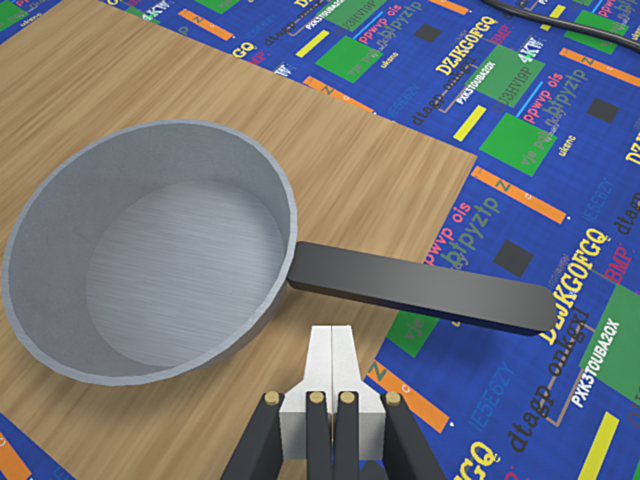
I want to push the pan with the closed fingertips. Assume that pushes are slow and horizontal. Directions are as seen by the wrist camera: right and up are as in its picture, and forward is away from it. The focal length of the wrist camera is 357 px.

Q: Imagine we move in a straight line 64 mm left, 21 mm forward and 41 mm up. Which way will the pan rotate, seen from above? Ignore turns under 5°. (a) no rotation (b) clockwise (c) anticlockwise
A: a

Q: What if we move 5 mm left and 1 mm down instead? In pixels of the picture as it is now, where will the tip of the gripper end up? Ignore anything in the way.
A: (320, 348)

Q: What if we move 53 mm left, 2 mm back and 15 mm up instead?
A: (214, 313)

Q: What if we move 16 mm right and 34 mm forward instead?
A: (358, 328)

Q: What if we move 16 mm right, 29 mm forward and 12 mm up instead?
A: (359, 308)
